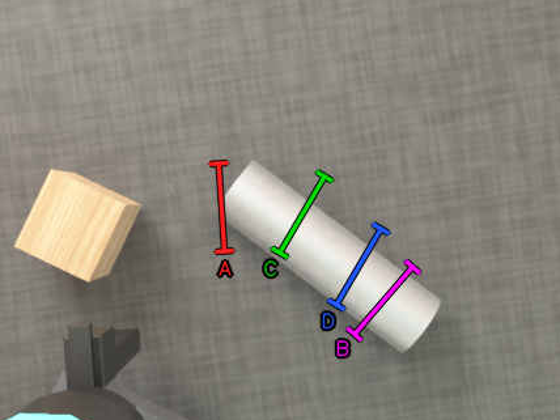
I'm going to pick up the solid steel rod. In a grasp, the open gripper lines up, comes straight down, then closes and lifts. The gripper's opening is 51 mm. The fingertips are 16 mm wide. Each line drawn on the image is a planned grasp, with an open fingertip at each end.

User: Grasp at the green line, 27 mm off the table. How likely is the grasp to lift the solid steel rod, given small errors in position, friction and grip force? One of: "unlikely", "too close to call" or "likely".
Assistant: unlikely
